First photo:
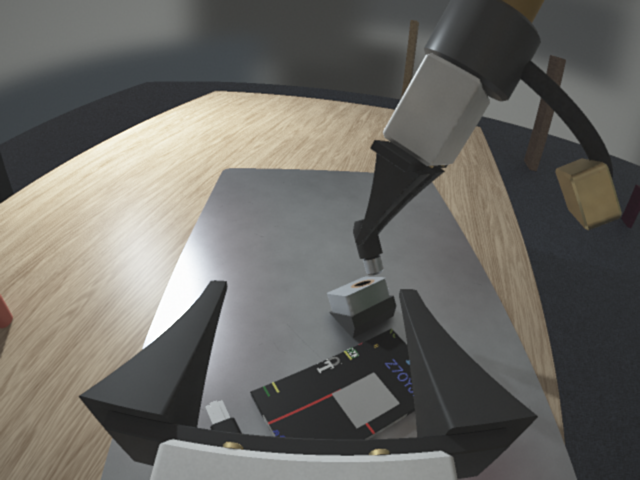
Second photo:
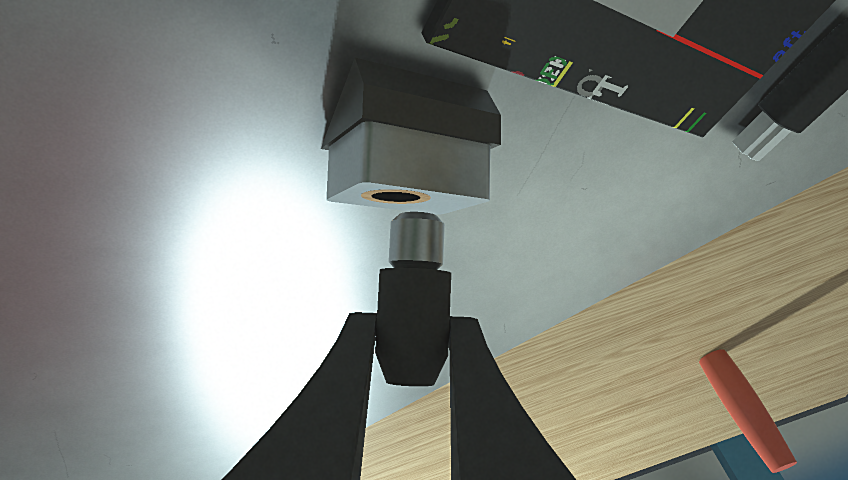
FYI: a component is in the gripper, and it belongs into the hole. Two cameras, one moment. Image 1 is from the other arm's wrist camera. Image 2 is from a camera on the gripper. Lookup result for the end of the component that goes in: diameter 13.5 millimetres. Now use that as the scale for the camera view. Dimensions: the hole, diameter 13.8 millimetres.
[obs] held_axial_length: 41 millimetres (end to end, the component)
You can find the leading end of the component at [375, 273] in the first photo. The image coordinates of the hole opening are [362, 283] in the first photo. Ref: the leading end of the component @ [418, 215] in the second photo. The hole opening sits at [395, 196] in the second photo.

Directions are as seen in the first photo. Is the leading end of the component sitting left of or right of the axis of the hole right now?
right
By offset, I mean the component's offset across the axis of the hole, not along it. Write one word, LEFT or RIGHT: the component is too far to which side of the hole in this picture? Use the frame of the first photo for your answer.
RIGHT
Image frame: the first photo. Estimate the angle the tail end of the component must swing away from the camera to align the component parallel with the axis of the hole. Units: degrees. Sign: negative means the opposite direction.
-1
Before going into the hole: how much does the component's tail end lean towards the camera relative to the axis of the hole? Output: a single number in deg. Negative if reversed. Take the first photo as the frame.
-1
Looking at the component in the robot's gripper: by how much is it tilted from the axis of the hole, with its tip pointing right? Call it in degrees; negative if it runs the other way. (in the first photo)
-1
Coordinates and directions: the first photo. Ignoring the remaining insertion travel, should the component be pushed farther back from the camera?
Yes.
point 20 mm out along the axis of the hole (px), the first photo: [355, 259]
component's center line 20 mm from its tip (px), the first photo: [369, 247]
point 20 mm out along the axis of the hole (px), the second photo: [393, 268]
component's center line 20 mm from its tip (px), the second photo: [414, 296]
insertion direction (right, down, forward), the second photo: [0.03, -0.99, 0.13]
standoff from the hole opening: 7.9 mm
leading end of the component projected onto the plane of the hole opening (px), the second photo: [418, 184]
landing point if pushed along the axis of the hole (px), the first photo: [378, 283]
